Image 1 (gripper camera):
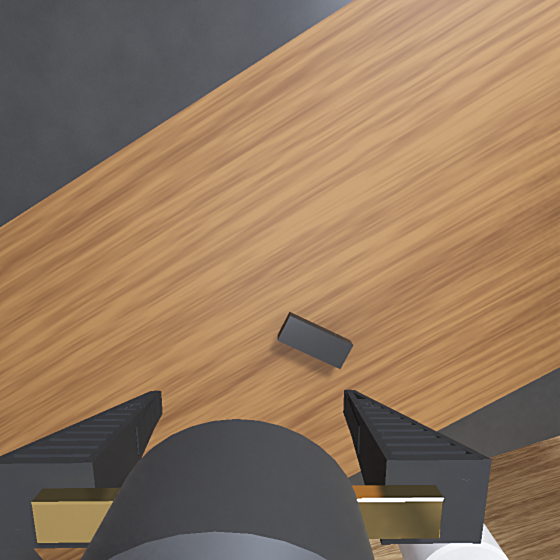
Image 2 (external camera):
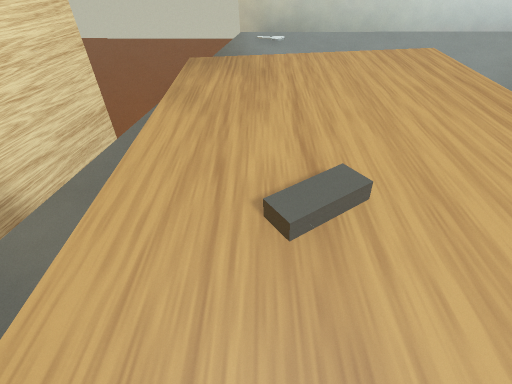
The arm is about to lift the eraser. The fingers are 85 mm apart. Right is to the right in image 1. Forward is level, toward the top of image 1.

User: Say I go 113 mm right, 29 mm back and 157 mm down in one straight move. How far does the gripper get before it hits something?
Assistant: About 148 mm
